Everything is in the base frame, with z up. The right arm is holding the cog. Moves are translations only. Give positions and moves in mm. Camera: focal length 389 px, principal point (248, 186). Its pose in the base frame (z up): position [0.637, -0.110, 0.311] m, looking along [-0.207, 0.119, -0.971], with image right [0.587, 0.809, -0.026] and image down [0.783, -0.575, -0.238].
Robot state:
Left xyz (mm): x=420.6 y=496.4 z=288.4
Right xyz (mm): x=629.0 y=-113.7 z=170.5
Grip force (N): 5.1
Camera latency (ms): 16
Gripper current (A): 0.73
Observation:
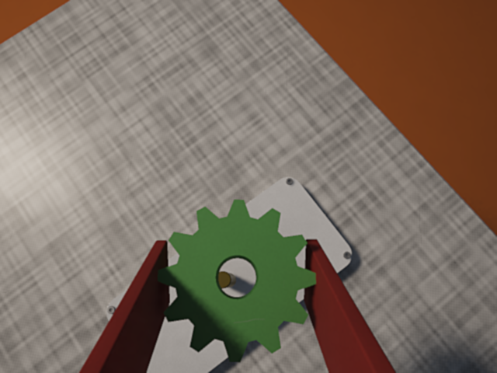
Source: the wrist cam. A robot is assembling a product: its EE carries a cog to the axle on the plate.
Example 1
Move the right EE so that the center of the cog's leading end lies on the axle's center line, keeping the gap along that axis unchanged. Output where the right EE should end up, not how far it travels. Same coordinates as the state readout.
x=621.5 y=-124.7 z=170.5

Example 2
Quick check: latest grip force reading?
5.1 N
